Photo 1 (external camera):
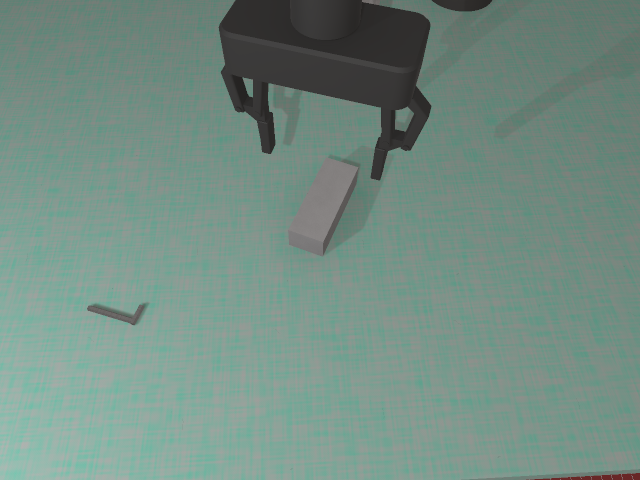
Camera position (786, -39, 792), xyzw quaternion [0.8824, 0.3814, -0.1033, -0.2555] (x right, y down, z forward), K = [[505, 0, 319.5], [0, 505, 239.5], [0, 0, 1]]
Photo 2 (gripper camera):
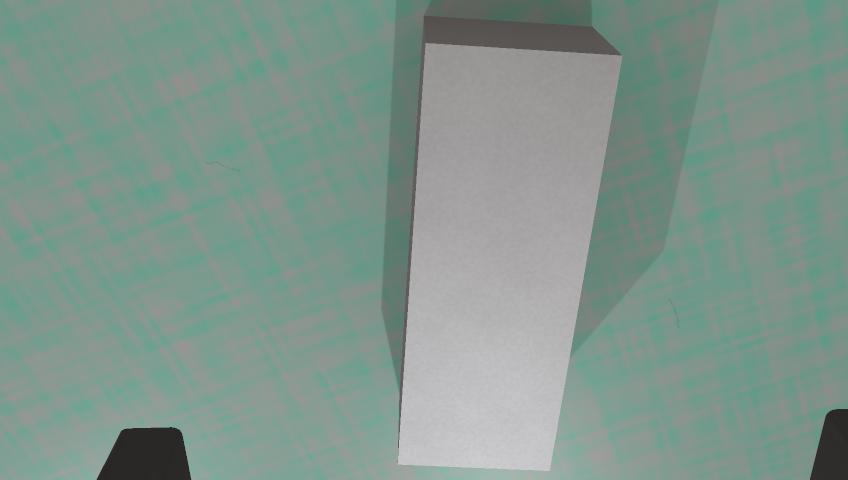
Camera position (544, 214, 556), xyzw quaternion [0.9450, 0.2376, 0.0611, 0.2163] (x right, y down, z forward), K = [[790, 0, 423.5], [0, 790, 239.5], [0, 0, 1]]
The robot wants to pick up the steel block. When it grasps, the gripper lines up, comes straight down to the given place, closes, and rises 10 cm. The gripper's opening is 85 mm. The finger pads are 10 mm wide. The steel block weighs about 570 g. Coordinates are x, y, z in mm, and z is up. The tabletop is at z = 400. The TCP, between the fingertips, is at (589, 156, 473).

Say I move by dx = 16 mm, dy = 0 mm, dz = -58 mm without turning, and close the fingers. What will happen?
It's held firmly, and lifts cleanly.

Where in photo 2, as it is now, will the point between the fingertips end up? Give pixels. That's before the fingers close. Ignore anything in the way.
(541, 292)

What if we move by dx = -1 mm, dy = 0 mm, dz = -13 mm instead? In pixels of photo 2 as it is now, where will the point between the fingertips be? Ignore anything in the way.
(490, 393)

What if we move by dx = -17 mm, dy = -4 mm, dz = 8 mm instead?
(376, 474)
